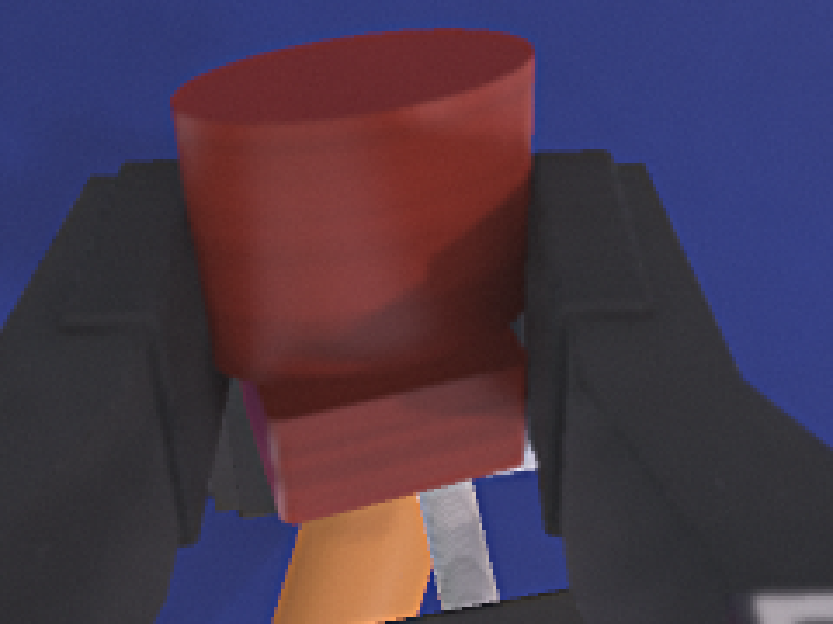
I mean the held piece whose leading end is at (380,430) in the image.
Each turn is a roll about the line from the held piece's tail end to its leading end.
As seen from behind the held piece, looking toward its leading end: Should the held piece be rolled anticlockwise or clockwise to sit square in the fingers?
Clockwise
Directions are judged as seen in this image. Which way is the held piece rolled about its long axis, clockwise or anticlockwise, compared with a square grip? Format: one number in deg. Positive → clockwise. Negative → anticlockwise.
-17
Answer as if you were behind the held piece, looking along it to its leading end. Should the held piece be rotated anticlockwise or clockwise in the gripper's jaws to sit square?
Clockwise
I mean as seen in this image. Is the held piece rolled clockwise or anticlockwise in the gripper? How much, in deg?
17° anticlockwise
